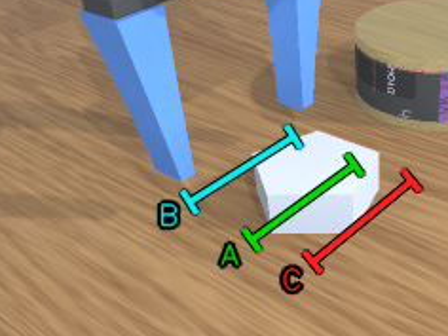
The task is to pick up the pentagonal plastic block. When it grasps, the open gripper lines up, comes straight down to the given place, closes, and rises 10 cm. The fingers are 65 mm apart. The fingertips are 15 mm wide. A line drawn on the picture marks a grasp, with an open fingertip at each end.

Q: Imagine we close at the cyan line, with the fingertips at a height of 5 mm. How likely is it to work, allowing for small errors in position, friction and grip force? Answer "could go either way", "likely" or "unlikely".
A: unlikely
